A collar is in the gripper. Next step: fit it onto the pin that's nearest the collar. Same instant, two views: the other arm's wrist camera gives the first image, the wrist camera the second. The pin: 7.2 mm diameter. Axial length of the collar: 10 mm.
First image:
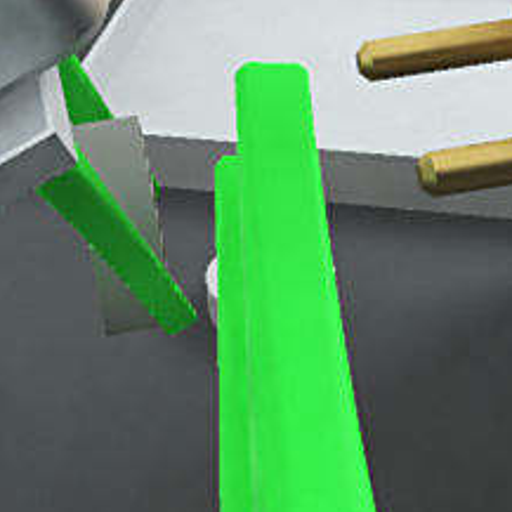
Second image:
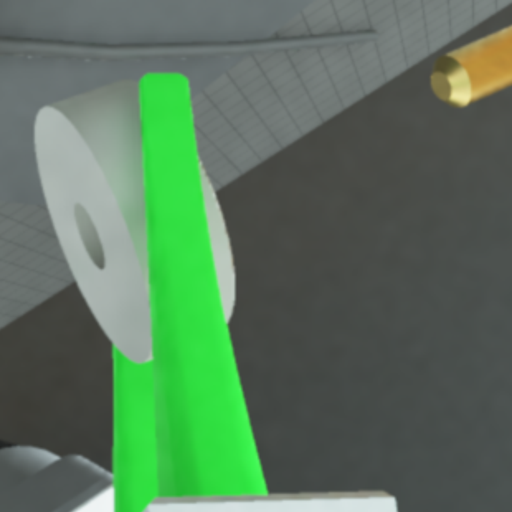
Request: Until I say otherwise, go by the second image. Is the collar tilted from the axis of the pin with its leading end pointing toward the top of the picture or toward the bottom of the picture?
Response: down

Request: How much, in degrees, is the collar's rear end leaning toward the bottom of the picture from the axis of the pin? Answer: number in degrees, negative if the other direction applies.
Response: -2

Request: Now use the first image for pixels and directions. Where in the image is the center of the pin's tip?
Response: [419, 176]

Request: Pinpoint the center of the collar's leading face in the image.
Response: [155, 219]

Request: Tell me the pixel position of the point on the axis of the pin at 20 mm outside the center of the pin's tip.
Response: [291, 197]

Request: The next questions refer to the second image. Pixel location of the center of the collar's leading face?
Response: [166, 206]

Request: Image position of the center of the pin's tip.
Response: [441, 86]

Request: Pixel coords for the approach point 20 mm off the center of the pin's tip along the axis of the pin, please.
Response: [313, 141]

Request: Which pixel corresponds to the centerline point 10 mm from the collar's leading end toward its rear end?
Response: [91, 235]

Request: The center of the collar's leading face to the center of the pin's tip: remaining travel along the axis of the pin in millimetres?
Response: 41.1 mm

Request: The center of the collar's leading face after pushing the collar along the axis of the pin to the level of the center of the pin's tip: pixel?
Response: [441, 86]

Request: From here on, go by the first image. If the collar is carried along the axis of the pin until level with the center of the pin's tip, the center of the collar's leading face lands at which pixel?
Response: [419, 176]

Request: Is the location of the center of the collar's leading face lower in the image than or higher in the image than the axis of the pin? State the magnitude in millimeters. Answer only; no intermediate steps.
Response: 0.0 mm

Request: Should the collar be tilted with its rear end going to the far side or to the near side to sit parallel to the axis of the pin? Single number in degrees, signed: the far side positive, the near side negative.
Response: -2

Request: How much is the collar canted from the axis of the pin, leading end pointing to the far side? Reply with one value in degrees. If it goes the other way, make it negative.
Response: -2

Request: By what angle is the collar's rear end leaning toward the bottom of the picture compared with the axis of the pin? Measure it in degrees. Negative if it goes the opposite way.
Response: 1
